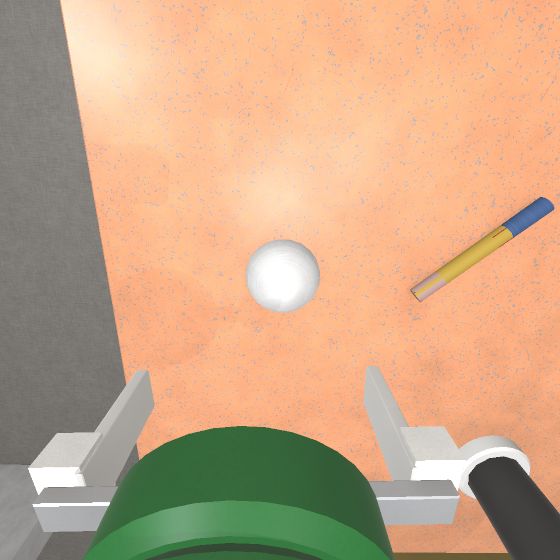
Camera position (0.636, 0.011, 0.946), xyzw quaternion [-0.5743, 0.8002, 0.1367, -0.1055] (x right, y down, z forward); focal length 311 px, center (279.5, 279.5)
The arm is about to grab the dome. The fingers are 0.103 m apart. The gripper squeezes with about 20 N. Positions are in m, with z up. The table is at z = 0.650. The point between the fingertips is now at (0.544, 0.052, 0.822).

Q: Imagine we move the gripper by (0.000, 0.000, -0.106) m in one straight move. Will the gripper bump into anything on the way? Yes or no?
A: No

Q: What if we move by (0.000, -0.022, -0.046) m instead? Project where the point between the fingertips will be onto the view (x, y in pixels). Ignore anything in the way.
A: (295, 327)

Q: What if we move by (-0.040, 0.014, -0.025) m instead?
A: (261, 417)

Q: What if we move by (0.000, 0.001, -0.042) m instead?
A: (260, 341)

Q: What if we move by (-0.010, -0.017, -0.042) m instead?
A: (294, 346)

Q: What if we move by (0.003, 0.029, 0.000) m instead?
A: (200, 398)

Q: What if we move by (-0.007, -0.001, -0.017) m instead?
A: (266, 374)

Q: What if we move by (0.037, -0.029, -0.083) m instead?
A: (286, 253)

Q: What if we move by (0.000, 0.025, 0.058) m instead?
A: (174, 527)
